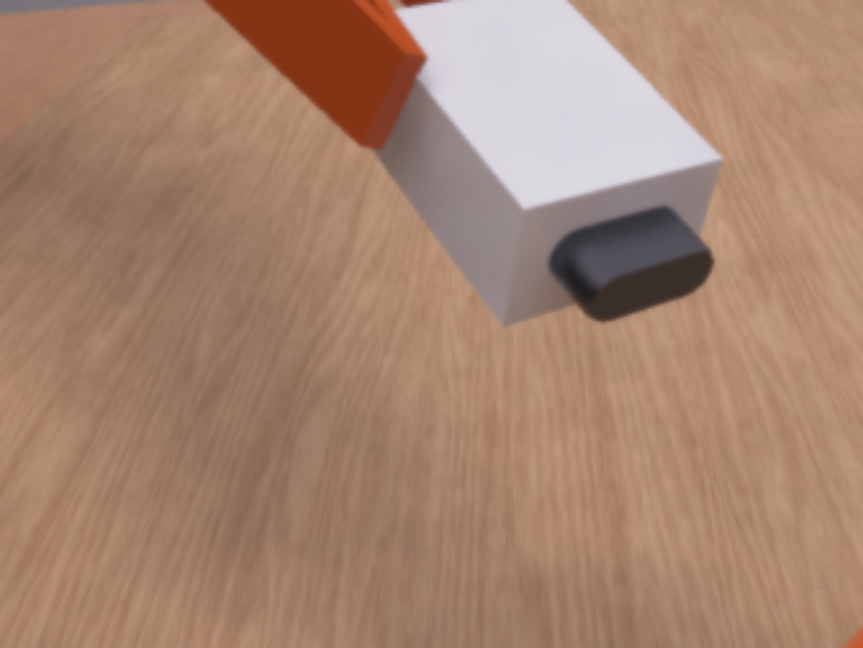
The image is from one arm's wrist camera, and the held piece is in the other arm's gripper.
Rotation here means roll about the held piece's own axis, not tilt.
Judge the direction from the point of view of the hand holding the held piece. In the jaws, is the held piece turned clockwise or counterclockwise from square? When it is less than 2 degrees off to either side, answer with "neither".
clockwise
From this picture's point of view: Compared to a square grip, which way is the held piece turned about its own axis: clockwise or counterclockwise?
counterclockwise
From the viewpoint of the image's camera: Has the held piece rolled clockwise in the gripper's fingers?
no
